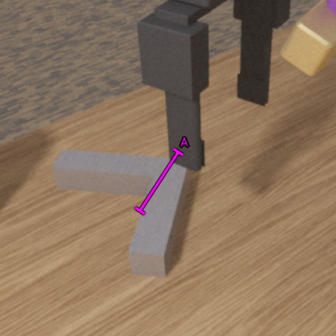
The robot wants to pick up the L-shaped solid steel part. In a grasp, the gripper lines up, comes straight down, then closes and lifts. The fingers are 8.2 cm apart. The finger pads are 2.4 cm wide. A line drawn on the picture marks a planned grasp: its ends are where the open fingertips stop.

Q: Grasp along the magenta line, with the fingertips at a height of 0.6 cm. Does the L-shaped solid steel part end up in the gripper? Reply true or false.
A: false
